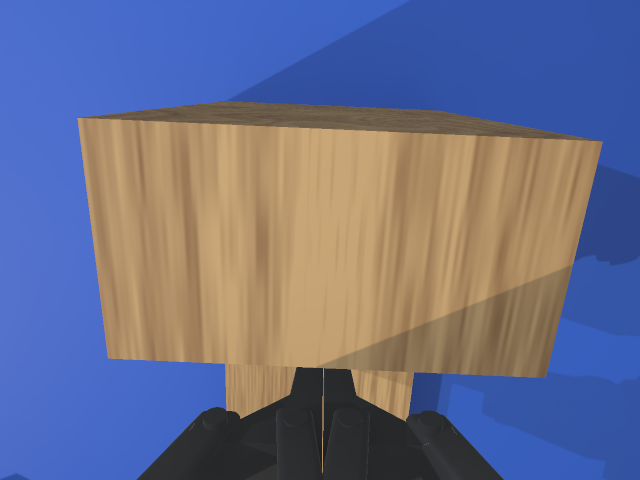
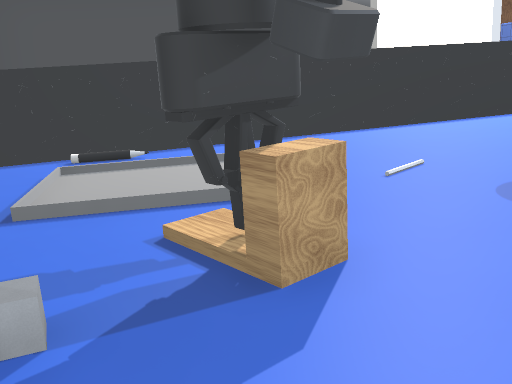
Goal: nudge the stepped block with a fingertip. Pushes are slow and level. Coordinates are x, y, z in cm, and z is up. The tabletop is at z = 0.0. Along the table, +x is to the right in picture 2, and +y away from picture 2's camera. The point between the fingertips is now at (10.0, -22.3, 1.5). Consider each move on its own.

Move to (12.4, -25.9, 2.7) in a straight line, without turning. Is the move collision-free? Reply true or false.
false

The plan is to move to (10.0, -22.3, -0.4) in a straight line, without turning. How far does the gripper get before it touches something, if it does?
About 0.6 cm

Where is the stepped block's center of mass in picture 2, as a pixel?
(275, 217)

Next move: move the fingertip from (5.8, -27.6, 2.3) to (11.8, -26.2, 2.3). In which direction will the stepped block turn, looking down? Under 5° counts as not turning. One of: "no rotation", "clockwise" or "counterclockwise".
counterclockwise

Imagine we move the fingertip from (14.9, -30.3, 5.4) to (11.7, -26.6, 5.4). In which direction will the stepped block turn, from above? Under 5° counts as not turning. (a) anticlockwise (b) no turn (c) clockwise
c
